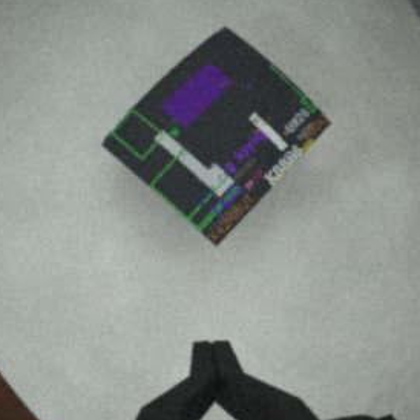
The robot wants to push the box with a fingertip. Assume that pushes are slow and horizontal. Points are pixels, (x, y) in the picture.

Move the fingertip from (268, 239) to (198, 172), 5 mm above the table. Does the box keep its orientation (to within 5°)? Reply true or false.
false
